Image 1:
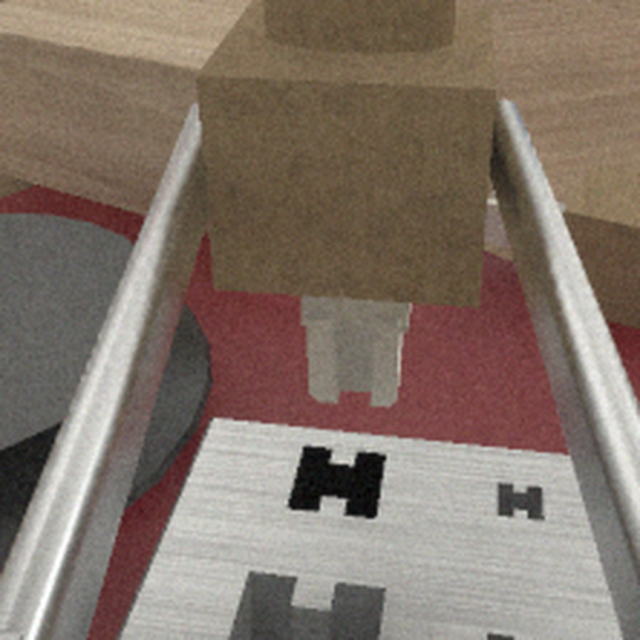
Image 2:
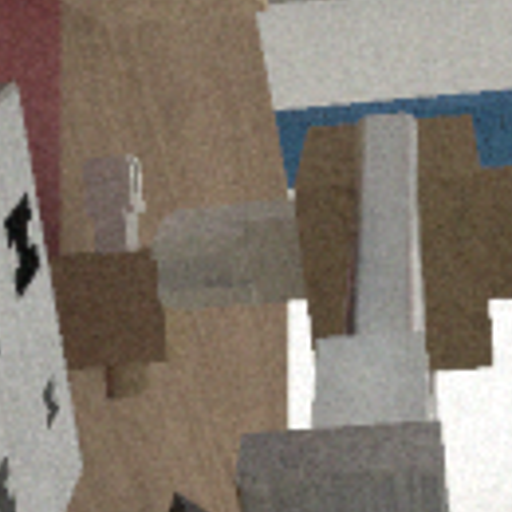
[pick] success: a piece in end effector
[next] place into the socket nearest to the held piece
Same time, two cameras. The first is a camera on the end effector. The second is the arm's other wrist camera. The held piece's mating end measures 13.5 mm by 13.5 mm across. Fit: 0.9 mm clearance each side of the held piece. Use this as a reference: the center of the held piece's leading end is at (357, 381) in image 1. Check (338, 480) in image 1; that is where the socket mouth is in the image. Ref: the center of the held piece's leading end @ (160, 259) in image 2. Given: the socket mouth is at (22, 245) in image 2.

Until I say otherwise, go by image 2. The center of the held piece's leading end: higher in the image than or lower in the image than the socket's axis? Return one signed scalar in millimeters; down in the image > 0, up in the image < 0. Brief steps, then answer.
Tip at (160, 259), socket at (22, 245)
Gap along the axis ≈ 25.0 mm
Pushed straight in, it lands at (20, 272)
Its miss has a component of 27.3 px down in the image
Scale that way ≈ 5.61 px/mm
Offset = 27.3 / 5.61 = 4.9 mm
So: 4.9

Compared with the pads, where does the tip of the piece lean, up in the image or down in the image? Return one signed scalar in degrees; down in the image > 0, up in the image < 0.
0

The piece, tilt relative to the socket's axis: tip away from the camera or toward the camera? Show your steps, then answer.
If it were straight, the piece would be seen about 79° from end-on
It's seen about 77° from end-on
Its rear end leans 79 - 77 = 2° toward the camera, so its tip points away from the camera
So: away

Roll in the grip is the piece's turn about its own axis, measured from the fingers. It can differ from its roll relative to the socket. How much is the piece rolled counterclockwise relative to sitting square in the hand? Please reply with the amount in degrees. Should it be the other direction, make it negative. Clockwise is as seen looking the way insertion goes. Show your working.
Across its tip, its midline runs from (156, 231) to (164, 287)
Square in the fingers, that would run from (155, 233) to (165, 285)
So it's rolled about 7° clockwise
So: -7

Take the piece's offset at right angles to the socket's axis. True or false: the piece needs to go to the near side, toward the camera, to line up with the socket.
False
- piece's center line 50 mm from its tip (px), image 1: (358, 91)
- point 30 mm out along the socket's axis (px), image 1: (337, 339)
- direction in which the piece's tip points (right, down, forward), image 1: [0.00, 0.89, 0.45]
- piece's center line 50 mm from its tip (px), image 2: (440, 238)
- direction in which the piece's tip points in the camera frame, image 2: [-1.00, 0.08, 0.03]
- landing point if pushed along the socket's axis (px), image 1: (356, 498)
